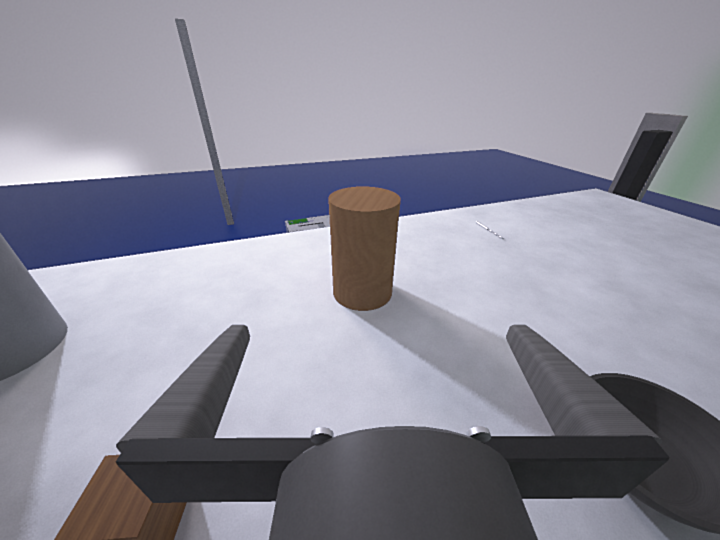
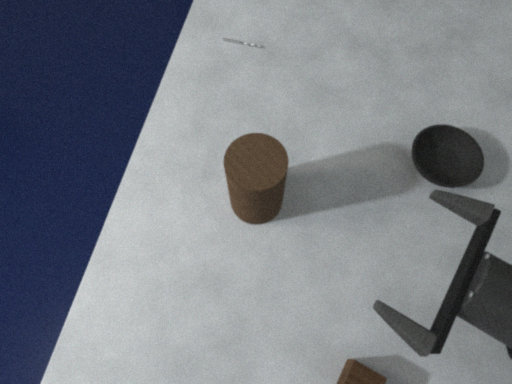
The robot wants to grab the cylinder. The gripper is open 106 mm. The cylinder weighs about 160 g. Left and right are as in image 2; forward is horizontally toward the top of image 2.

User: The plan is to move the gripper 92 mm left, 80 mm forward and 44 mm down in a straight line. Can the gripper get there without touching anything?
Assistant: Yes
